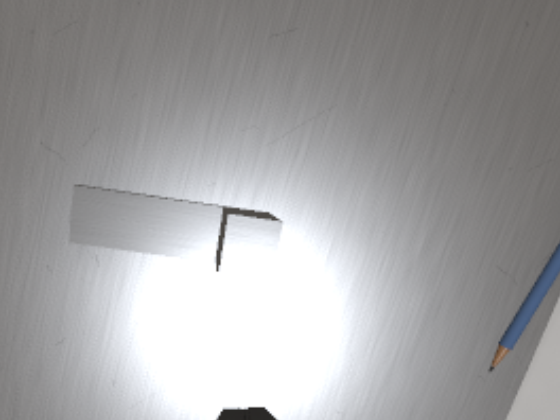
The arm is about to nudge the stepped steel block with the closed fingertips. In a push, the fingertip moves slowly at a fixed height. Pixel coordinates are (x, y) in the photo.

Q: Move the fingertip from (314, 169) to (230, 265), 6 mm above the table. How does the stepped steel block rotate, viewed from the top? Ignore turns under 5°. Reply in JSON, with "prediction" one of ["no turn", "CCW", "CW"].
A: {"prediction": "CW"}
